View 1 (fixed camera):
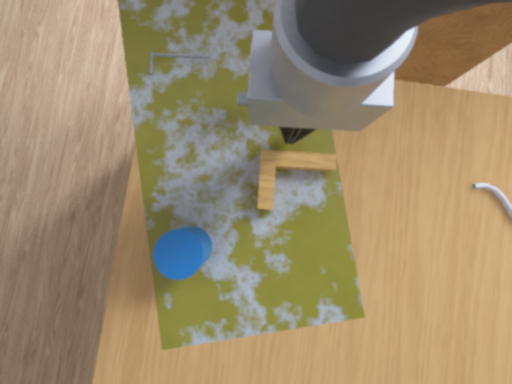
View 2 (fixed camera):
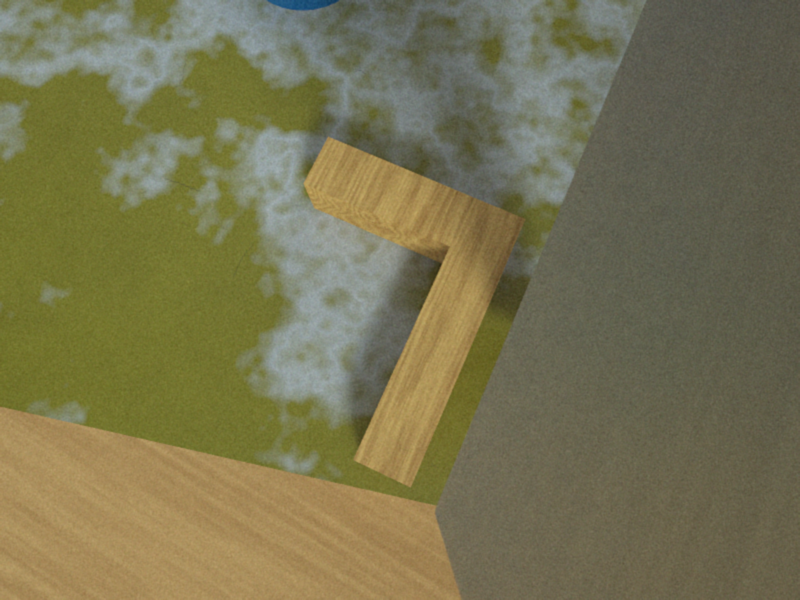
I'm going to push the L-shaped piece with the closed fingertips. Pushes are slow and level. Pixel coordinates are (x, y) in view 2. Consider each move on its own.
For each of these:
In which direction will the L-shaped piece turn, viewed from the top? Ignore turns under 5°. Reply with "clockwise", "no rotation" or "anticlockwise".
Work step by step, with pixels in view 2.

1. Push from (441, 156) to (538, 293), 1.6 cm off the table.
Center of mass: (421, 286)
Looking along the push, its line passes 3.2 cm left of the center of mass.
Pushing on the left turns it clockwise.
Answer: clockwise

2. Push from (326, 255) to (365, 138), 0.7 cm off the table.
Center of mass: (421, 286)
Looking along the push, its line passes 3.6 cm left of the center of mass.
Pushing on the left turns it clockwise.
Answer: clockwise
